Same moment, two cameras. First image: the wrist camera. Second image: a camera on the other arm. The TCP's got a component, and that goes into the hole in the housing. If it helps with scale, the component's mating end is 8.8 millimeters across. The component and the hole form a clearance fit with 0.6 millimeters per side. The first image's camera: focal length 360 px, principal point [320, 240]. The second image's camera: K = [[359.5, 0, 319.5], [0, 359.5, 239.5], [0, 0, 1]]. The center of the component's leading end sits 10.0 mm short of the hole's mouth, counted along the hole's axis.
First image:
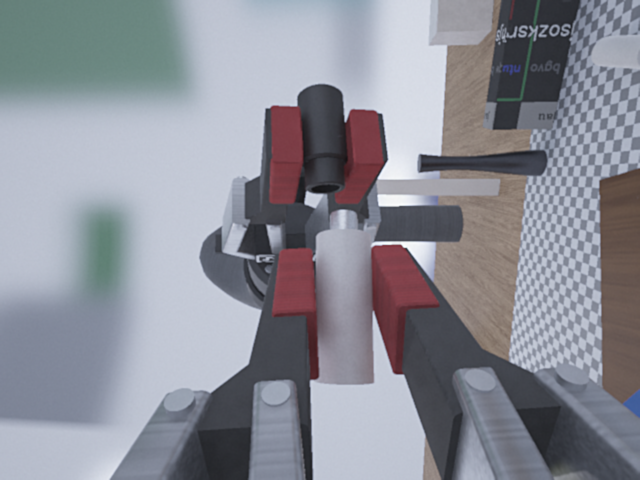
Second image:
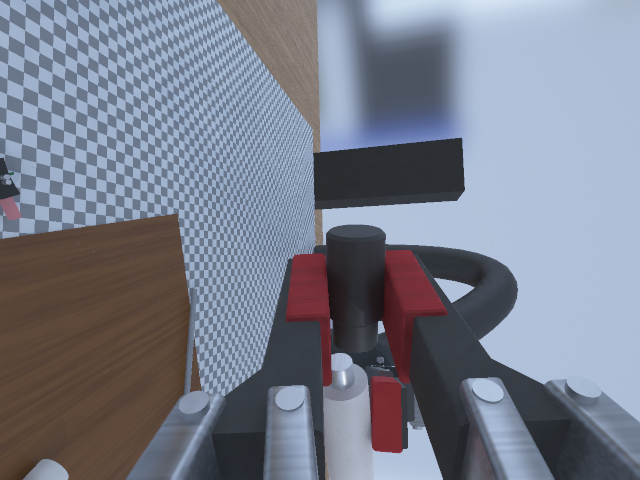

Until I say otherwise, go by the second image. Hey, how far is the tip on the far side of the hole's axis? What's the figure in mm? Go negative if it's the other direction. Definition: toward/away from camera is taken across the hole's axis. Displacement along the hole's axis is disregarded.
3.8
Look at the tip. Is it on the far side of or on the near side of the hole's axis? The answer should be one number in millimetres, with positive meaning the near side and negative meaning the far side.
-3.8
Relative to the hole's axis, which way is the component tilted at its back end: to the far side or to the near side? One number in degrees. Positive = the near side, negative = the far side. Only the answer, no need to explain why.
-6
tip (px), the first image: [343, 214]
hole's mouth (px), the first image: [325, 189]
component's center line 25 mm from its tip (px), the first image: [343, 290]
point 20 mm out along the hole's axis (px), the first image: [329, 247]
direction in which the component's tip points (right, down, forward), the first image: [0.02, -0.96, 0.27]
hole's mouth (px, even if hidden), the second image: [355, 340]
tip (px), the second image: [339, 361]
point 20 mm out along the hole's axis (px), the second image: [354, 396]
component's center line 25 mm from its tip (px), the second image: [345, 418]
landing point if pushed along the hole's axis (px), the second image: [338, 334]
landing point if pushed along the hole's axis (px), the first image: [341, 185]
